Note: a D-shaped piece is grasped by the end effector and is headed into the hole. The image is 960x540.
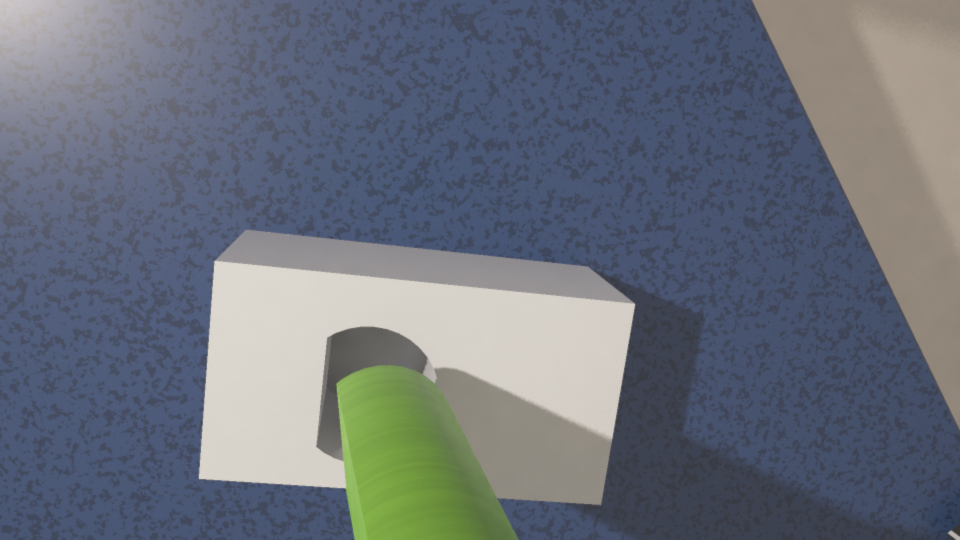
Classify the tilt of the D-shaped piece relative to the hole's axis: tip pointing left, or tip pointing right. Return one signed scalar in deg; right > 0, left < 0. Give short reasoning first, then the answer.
Tip at [382, 430]
30 mm back along its center line: [398, 486]
If it were straight, that would be at [383, 481]
The difference has a component of 15.8 px right
At about 4.38 px/mm, that's 15.8 / 4.38 = 3.6 mm
Its rear end leans asin(3.6 / 30) = 7° that way, so its tip points left
Final answer: -7
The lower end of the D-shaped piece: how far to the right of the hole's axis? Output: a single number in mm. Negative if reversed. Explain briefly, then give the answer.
Tip at [382, 430], hole at [366, 396]
Gap along the axis ≈ 20.8 mm
Pushed straight in, it lands at [381, 402]
Its miss has a component of 15.3 px right
Scale that way ≈ 3.5 px/mm
Offset = 15.3 / 3.5 = 4.4 mm
Final answer: 4.4
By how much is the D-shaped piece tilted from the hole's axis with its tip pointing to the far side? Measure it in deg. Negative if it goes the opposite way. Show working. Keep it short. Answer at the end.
Tip at [382, 430]
30 mm back along its center line: [398, 486]
If it were straight, that would be at [383, 481]
The difference has a component of 5.8 px to the far side
At about 4.05 px/mm, that's 5.8 / 4.05 = 1.4 mm
Its rear end leans asin(1.4 / 30) = 3° that way, so its tip points to the near side
Final answer: -3
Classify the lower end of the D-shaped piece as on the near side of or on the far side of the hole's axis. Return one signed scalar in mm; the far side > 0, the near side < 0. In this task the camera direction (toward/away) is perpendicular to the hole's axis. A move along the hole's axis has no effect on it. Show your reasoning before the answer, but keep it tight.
Tip at [382, 430], hole at [366, 396]
Gap along the axis ≈ 20.8 mm
Pushed straight in, it lands at [381, 402]
Its miss has a component of 6.4 px to the far side
Scale that way ≈ 3.29 px/mm
Offset = 6.4 / 3.29 = 1.9 mm
Final answer: 1.9
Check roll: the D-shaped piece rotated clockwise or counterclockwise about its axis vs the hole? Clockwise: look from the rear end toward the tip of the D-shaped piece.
counterclockwise
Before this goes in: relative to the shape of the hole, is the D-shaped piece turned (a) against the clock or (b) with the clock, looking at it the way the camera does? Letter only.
a
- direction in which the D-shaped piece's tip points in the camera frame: [-0.24, -0.25, 0.94]
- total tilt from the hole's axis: 7 degrees
